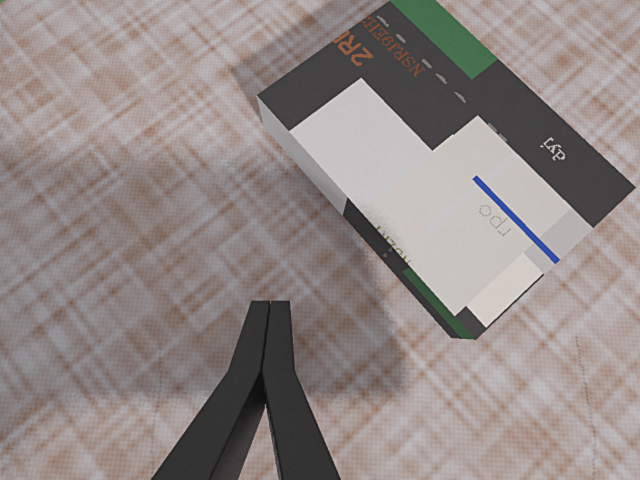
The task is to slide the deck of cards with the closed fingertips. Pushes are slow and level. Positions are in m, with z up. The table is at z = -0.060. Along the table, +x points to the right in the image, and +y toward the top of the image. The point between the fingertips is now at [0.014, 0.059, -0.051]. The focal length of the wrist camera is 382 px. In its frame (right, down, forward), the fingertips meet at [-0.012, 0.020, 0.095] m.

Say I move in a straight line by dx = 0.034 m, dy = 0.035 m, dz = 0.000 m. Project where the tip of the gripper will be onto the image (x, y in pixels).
[400, 189]

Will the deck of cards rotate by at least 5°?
No

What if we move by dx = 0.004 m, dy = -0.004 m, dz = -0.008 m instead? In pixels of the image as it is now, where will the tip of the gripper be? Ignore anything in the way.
[289, 335]

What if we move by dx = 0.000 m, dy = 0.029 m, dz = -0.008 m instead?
[278, 215]

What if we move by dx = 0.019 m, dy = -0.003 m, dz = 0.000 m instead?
[347, 333]
